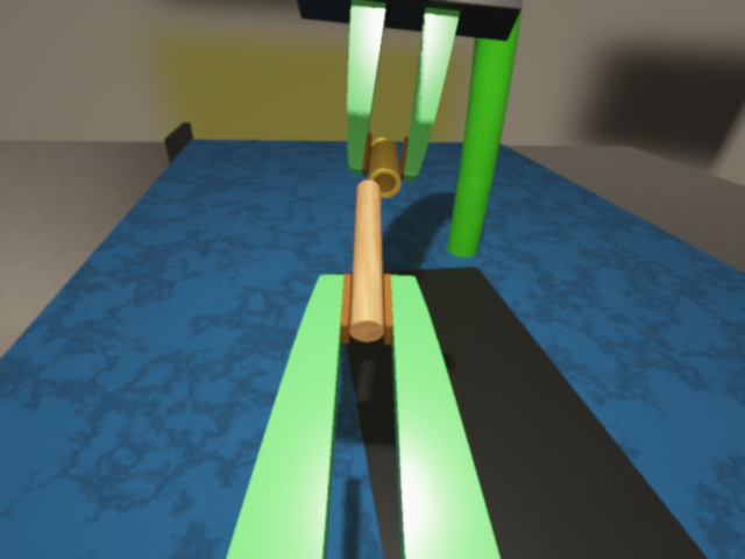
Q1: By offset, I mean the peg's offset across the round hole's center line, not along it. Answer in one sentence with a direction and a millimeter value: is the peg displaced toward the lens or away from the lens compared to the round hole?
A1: It is displaced 12 mm toward the lens.

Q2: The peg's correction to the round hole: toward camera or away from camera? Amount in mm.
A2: Away from camera, 12 mm.

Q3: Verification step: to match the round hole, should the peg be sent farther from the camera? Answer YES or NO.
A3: YES

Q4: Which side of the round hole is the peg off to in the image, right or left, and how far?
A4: Left, 8 mm

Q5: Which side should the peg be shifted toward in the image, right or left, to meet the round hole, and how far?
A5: Right, 8 mm
